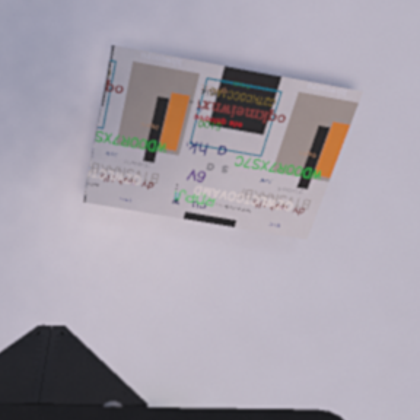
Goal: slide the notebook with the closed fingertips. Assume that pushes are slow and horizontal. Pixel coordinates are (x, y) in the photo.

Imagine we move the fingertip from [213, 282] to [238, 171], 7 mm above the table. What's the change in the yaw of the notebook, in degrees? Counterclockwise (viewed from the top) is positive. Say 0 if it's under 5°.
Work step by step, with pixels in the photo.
In the photo, it goes mostly up.
The center of mass is at [214, 147].
The push's line passes right of the center of mass.
Pushing up, right of the center of mass, turns it counterclockwise.
Answer: 16
